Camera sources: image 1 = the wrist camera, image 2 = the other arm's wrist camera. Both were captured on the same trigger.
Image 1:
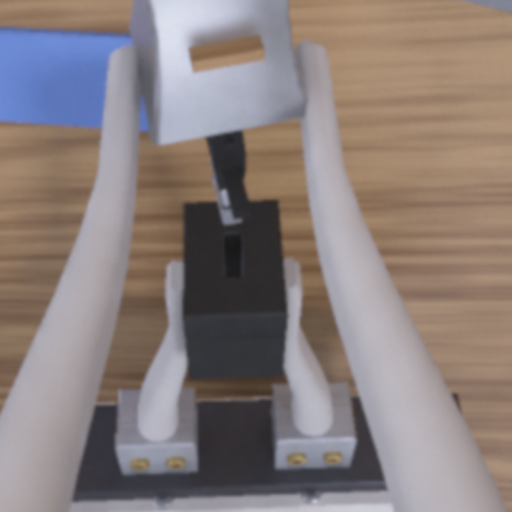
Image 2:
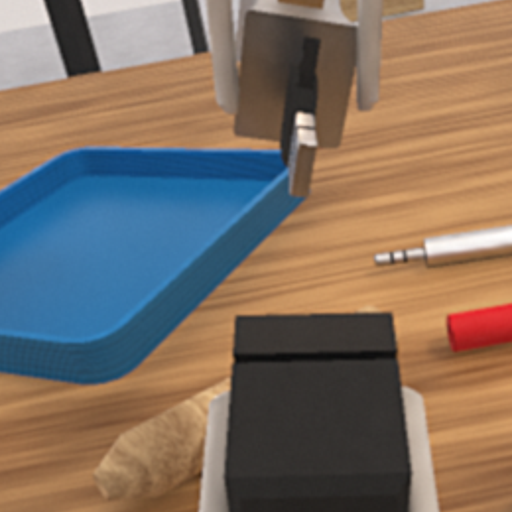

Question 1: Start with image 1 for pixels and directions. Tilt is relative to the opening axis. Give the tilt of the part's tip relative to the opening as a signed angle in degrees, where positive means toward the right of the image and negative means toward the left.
+2.3°
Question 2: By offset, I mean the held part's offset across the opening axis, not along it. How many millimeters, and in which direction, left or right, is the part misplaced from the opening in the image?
0.7 mm, left
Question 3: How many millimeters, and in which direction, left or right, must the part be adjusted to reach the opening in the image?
0.7 mm, right
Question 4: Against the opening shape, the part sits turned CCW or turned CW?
CCW
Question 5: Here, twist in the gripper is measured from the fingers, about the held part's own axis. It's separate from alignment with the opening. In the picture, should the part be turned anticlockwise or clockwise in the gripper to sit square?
clockwise
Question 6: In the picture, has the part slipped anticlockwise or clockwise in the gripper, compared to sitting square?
anticlockwise
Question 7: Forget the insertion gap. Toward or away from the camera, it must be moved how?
Away from the camera
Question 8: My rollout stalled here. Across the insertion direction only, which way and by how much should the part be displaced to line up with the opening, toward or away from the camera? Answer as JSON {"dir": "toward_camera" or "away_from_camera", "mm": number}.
{"dir": "away_from_camera", "mm": 10.0}
